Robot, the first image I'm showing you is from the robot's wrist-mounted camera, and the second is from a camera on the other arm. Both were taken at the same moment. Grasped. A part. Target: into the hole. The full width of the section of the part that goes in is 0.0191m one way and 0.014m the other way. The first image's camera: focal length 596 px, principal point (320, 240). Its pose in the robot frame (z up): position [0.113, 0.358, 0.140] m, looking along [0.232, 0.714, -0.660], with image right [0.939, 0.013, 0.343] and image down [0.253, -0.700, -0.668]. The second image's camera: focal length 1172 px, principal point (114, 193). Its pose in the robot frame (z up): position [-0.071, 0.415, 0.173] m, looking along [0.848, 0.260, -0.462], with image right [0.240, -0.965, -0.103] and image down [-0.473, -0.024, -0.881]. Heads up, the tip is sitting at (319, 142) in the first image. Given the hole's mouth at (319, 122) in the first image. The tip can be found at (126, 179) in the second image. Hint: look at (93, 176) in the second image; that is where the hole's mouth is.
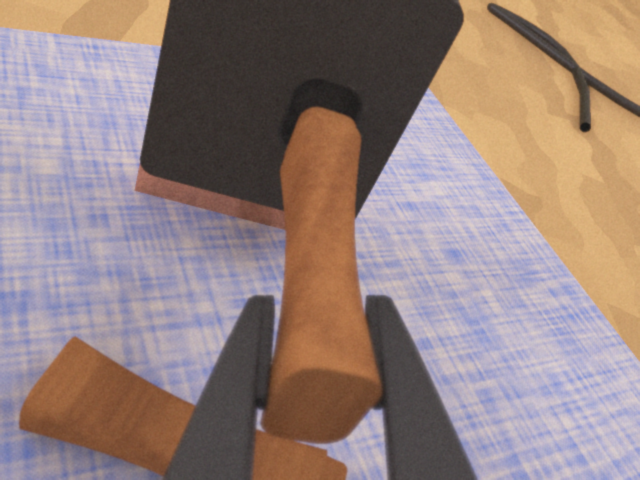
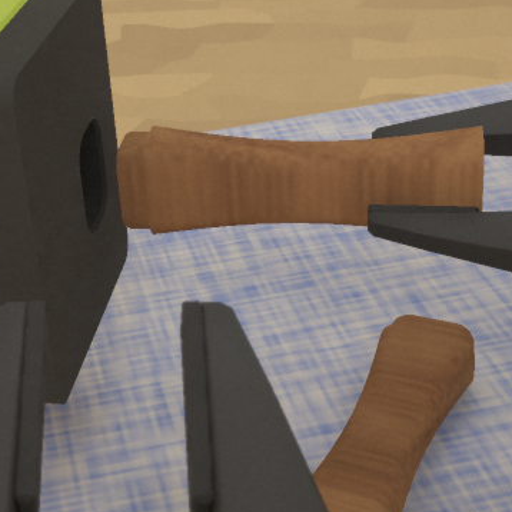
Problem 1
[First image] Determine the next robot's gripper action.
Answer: Move the part 0.001 m toward the viewer. Then push it straight in.
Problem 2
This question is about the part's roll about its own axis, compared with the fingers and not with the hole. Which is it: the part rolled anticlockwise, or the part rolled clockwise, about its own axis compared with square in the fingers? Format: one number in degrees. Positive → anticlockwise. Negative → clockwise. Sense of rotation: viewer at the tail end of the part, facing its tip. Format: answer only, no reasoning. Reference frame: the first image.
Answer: -20
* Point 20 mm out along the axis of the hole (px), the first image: (319, 172)
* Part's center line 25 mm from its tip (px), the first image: (319, 211)
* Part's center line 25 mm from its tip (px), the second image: (245, 181)
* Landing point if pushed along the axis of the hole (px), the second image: (94, 179)
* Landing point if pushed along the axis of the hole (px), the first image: (319, 125)
